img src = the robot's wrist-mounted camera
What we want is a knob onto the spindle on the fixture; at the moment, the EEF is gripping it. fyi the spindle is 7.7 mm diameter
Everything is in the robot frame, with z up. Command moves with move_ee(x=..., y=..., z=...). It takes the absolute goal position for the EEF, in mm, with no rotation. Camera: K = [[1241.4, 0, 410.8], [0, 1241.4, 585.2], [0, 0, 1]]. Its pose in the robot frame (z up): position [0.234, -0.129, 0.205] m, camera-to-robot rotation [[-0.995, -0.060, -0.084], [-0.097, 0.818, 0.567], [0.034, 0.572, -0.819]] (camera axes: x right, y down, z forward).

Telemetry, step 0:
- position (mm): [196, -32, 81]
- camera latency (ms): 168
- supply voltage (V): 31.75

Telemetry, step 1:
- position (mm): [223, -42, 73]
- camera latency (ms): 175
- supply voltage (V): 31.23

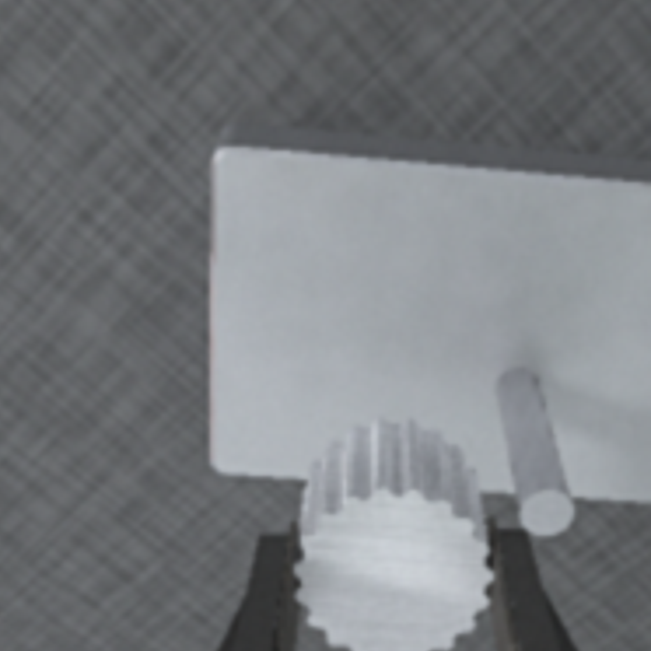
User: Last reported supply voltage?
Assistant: 31.23 V
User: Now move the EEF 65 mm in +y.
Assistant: move_ee(x=223, y=23, z=73)
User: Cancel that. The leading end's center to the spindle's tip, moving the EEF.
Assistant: move_ee(x=201, y=-39, z=69)
